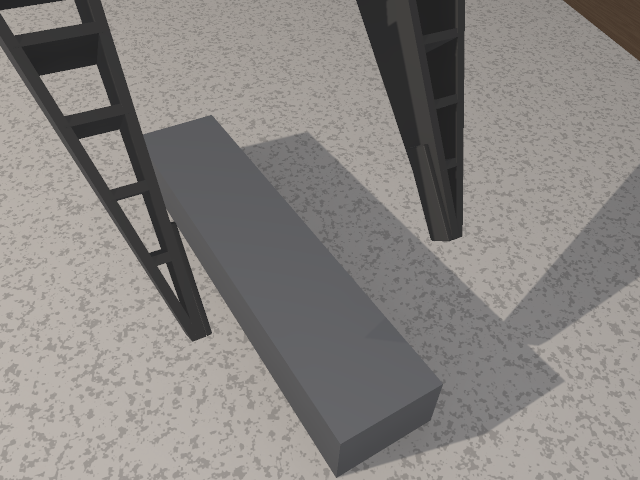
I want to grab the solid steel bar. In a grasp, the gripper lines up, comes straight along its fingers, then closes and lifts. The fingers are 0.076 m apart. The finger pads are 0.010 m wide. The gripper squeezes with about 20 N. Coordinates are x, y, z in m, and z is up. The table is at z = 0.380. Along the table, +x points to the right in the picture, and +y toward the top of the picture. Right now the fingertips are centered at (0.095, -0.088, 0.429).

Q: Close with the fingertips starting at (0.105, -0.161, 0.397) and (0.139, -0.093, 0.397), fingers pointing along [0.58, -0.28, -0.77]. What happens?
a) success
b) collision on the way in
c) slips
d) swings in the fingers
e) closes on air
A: c
